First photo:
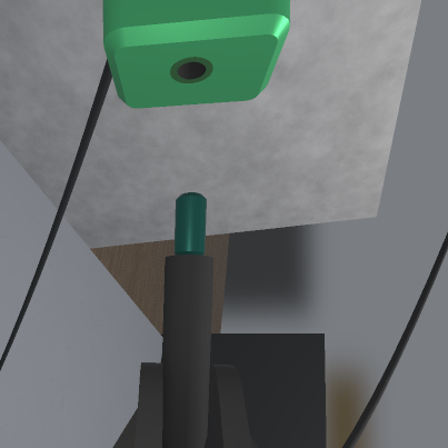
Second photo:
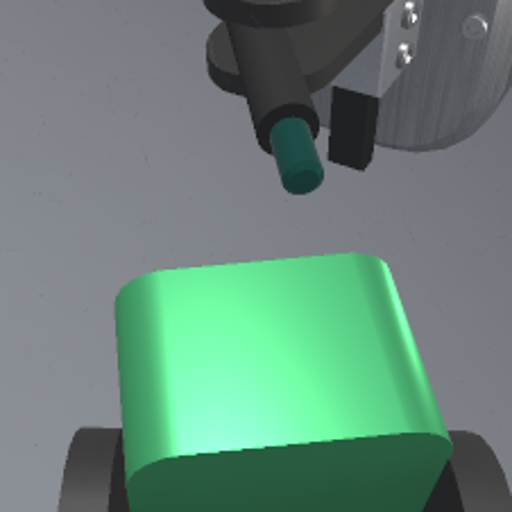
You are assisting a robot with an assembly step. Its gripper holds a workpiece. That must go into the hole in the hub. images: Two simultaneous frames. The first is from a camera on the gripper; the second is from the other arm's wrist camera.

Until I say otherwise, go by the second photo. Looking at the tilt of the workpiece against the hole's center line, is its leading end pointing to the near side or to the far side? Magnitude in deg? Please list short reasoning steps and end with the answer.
Leading end at (304, 182)
30 mm back along its center line: (264, 56)
If it were straight, that would be at (265, 49)
The difference has a component of 6.8 px to the far side
At about 5.78 px/mm, that's 6.8 / 5.78 = 1.2 mm
Its tail end leans asin(1.2 / 30) = 2° that way, so its leading end points to the near side
Answer: Near side, 2 deg

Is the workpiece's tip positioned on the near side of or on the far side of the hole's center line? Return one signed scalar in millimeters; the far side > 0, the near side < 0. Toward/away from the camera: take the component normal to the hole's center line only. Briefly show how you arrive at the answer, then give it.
The second photo: leading end at (304, 182), hole at (263, 357)
The first photo: leading end at (191, 195), hole at (191, 70)
Let g be the gap along the axis, d the offset away from the second photo's camera, and s the offset to the right in the second photo
s ≈ 9.3 mm
In the second photo it looks 20.8 mm out along the axis: 0.82 g - 0.58 d + 0.04 s = 20.8
In the first photo it looks -0.2 mm across the axis (right is positive): -0.96 d + 0.28 s = -0.2
Solving: g = 27.0 mm, d = 2.9 mm
Answer: 2.9
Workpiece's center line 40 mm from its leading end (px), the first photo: (184, 417)
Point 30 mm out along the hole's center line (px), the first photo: (192, 224)
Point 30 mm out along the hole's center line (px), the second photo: (225, 170)
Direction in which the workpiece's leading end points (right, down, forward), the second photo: [0.09, 0.77, -0.63]
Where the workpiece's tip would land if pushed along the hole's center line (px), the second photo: (354, 351)
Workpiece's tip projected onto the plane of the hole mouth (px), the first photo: (190, 36)
